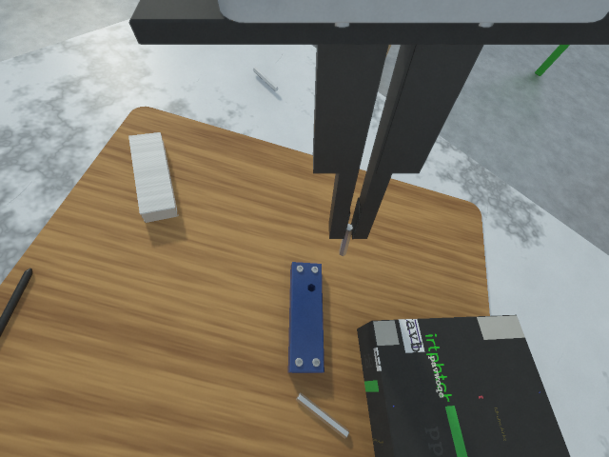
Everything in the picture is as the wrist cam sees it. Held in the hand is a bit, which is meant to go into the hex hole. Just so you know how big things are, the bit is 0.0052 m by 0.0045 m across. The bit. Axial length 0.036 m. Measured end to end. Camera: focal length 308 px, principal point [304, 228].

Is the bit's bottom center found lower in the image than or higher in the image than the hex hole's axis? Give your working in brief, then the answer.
Bottom at [342, 253], hex hole at [311, 287]
Gap along the axis ≈ 18.7 mm
Pushed straight in, it lands at [335, 263]
Its miss has a component of 26.1 px toward the top of the picture
Scale that way ≈ 1.34 px/mm
Offset = 26.1 / 1.34 = 19.5 mm
So: higher
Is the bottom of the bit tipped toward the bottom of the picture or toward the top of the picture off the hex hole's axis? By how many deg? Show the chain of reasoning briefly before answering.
Bottom at [342, 253]
30 mm back along its center line: [347, 232]
If it were straight, that would be at [356, 233]
The difference has a component of 1.0 px toward the top of the picture
At about 1.49 px/mm, that's 1.0 / 1.49 = 0.7 mm
Its rear end leans asin(0.7 / 30) = 1° that way, so its bottom points toward the bottom of the picture
So: 1 degree down
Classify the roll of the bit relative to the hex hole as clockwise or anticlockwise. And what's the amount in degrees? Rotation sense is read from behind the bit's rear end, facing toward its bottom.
Hard to tell from this view: somewhere between 5 degrees clockwise and 27 degrees anticlockwise. A closer look or another angle would help.
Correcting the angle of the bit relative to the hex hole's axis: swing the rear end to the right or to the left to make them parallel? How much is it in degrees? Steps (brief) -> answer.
Bottom at [342, 253]
30 mm back along its center line: [347, 232]
If it were straight, that would be at [356, 233]
The difference has a component of 8.4 px to the left
At about 1.62 px/mm, that's 8.4 / 1.62 = 5.2 mm
Its rear end leans asin(5.2 / 30) = 10° that way, so its bottom points to the right
So: 10 degrees right
